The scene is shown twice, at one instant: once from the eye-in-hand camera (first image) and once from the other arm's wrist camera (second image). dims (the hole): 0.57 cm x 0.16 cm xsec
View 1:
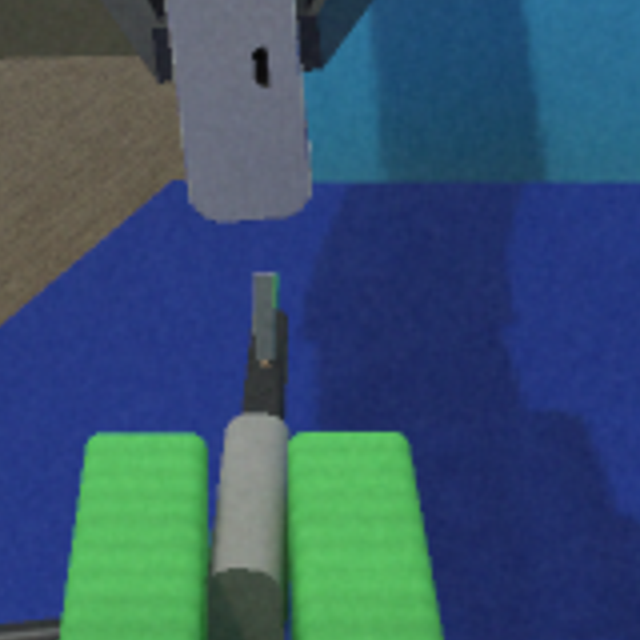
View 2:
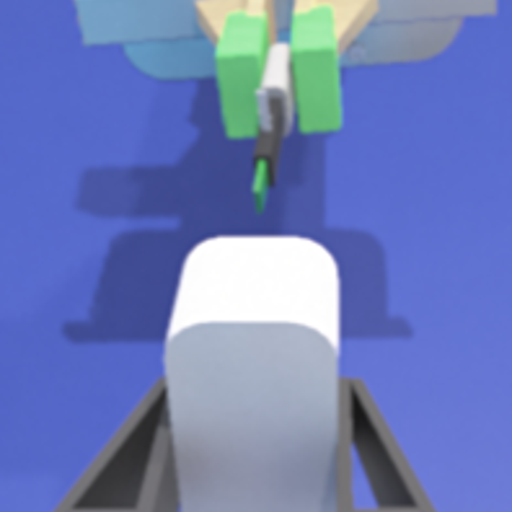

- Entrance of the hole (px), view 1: [261, 67]
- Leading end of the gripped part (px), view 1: [274, 295]
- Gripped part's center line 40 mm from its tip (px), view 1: [252, 544]
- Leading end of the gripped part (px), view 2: [258, 202]
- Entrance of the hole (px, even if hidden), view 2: [238, 377]
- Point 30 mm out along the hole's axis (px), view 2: [254, 251]
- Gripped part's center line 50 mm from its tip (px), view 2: [282, 70]
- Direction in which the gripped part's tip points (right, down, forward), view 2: [-0.02, 0.62, -0.79]
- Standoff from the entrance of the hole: 51.4 mm
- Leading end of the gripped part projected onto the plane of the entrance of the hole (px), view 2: [232, 398]
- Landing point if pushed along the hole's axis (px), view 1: [269, 89]

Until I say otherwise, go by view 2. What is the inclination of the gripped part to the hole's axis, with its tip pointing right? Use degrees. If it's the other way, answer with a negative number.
-2

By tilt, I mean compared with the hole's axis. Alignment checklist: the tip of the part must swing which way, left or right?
right

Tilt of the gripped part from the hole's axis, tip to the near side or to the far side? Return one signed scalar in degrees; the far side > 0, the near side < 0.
+6

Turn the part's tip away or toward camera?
toward

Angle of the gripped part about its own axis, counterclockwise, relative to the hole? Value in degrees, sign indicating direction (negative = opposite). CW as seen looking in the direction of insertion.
-5

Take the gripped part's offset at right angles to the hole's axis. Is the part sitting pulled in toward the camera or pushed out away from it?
Pushed out away from the camera, 3.3 mm.

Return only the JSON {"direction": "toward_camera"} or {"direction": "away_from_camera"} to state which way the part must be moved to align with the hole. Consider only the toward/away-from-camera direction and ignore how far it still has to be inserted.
{"direction": "toward_camera"}

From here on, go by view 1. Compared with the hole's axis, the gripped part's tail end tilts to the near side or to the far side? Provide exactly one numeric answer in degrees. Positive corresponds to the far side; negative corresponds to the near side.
-5

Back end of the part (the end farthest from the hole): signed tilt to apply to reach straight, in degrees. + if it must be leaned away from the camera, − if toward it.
5°

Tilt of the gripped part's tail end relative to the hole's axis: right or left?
Left

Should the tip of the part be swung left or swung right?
It should be swung left.
